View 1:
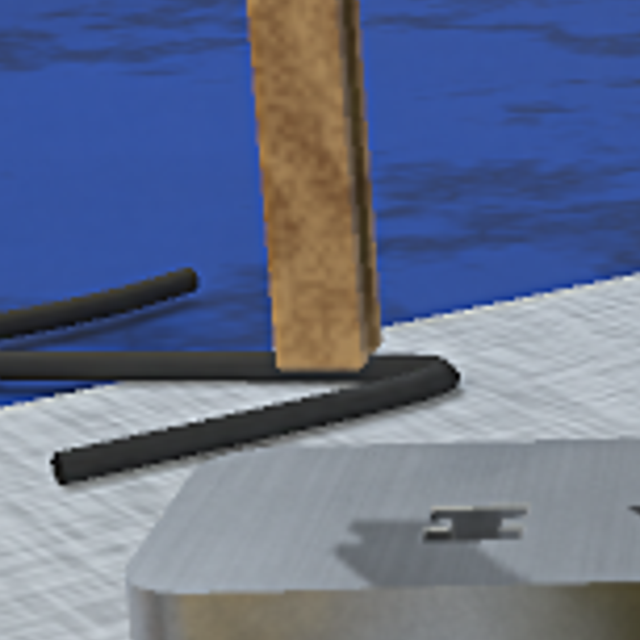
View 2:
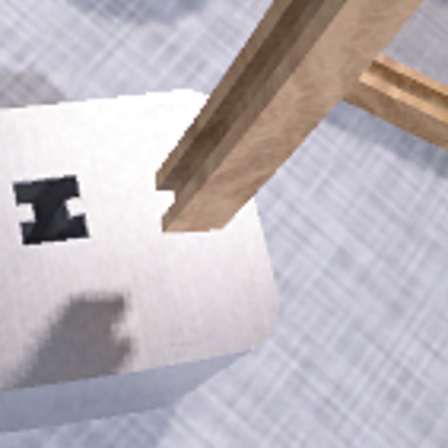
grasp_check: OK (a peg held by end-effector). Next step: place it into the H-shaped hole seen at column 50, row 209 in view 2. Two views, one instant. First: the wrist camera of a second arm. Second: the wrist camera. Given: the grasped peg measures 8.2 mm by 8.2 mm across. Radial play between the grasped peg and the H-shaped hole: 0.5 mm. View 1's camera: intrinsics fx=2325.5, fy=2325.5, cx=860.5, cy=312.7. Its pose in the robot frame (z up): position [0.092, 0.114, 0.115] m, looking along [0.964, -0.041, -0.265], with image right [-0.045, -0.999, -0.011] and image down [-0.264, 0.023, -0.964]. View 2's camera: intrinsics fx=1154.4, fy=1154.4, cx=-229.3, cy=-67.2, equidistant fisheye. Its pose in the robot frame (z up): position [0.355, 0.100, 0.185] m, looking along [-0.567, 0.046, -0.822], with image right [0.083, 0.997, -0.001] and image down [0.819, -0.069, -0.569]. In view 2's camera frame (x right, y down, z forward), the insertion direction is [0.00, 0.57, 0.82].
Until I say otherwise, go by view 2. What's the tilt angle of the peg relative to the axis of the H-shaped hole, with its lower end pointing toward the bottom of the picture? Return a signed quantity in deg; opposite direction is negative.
0
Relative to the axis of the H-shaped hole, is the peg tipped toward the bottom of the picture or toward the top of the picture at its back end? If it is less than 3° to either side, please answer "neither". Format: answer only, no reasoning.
neither
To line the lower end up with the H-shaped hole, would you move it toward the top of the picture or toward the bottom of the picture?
up
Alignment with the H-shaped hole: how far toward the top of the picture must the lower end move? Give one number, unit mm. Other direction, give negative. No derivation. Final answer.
+6
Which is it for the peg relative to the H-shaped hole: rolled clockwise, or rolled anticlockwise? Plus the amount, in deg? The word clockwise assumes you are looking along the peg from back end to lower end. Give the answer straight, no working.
5° clockwise
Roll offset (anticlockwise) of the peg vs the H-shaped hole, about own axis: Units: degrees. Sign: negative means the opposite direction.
-5
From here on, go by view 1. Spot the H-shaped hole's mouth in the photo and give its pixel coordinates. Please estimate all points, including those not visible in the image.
[475, 522]
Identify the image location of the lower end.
[330, 360]
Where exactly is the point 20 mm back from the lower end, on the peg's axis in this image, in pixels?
[315, 156]
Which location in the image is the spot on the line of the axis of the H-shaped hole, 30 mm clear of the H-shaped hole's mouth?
[457, 215]
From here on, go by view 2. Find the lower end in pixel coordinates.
[186, 204]
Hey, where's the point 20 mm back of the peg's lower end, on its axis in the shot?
[239, 138]
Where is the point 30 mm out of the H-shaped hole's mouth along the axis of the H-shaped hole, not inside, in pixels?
[104, 115]
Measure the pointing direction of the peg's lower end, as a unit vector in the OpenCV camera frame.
[0.00, 0.57, 0.82]
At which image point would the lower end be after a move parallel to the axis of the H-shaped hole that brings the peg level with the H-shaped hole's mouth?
[153, 242]
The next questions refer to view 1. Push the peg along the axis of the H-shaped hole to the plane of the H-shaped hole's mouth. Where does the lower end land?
[341, 502]
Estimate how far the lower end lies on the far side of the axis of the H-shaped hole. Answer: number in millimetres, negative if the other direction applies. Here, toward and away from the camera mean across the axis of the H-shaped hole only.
+9
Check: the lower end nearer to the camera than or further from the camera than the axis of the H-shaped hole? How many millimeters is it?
9 mm further
